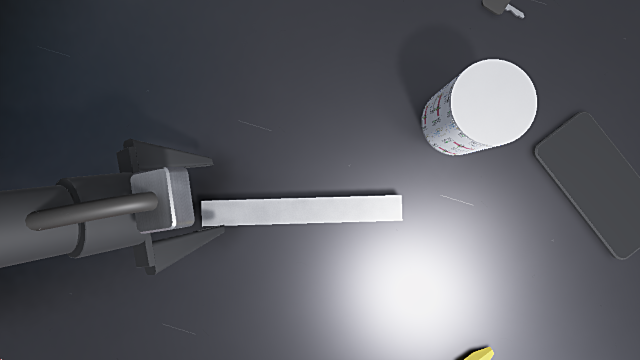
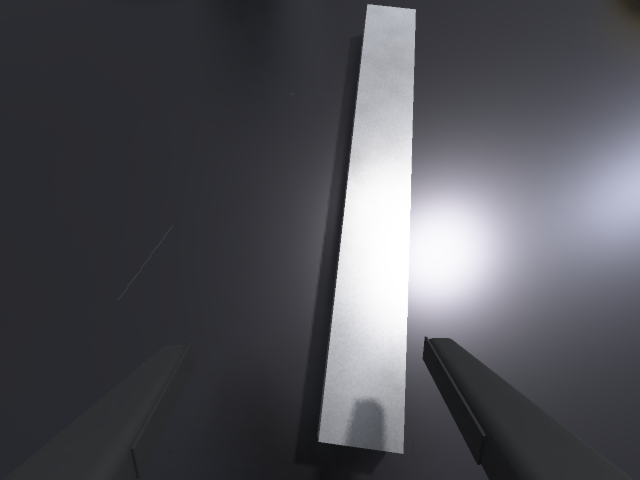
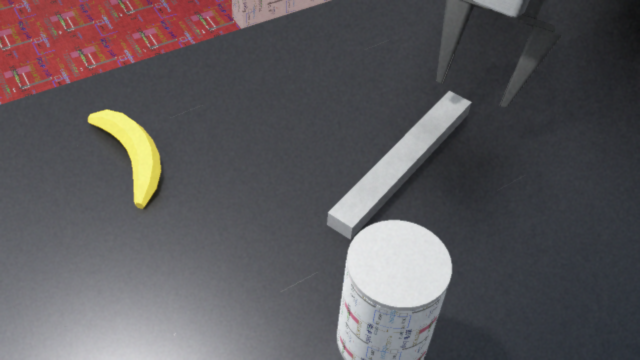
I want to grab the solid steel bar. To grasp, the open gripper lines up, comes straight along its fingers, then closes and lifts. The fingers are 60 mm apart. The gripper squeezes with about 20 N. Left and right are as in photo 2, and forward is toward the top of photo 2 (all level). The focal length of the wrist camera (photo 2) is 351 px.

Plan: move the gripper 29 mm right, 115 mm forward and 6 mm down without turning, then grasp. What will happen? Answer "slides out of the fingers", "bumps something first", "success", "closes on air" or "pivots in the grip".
closes on air

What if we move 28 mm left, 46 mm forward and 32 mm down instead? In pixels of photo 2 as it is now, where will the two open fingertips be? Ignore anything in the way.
[163, 238] and [317, 236]

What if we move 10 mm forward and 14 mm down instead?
[212, 325] and [406, 320]

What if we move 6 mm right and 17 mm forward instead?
[222, 289] and [435, 284]
